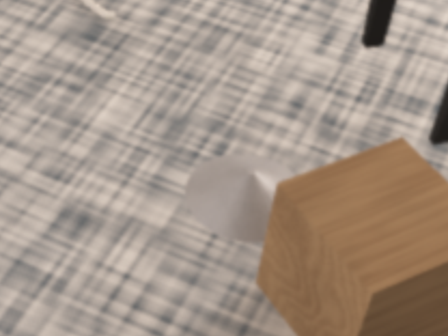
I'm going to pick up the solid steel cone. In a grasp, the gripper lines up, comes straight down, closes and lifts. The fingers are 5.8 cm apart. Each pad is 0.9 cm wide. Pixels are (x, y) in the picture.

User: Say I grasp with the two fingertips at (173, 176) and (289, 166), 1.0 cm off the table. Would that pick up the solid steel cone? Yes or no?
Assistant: No
